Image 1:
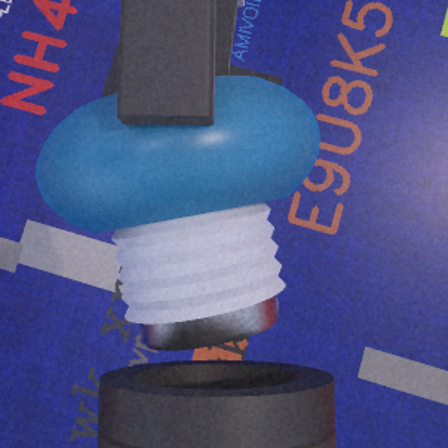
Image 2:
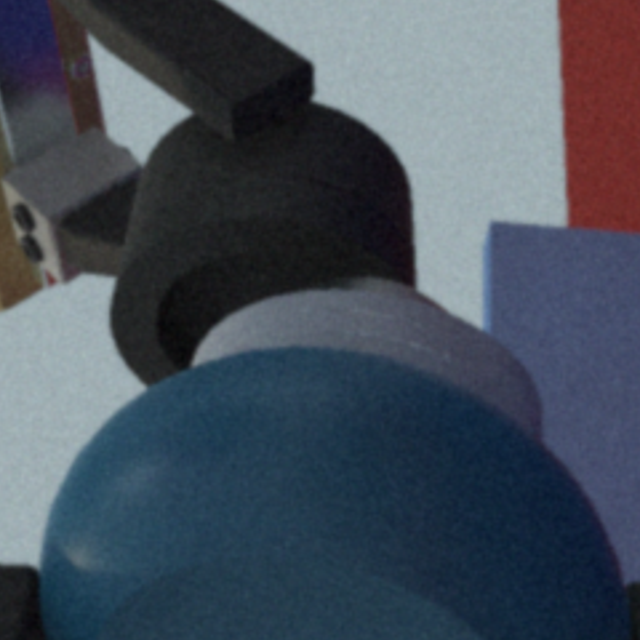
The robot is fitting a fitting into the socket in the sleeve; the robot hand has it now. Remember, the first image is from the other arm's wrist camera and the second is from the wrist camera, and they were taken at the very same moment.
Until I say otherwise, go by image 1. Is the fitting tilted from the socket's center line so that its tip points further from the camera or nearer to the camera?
further
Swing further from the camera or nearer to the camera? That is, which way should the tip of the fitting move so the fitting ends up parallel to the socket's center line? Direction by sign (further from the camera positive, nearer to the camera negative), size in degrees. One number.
-7
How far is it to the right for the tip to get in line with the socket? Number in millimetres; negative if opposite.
+0.9
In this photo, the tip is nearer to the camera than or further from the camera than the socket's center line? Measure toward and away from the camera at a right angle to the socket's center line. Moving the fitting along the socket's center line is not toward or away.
further
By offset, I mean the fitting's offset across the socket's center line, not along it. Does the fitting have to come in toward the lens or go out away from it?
in
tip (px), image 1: (211, 330)
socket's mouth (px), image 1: (216, 375)
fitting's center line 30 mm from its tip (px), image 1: (183, 176)
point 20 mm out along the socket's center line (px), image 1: (217, 255)
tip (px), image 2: (369, 365)
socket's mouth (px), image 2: (264, 331)
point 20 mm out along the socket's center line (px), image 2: (251, 472)
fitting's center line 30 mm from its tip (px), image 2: (332, 574)
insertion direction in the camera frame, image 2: [0.03, -0.57, 0.82]
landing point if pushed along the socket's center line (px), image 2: (369, 325)
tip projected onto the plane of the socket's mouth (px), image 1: (211, 364)
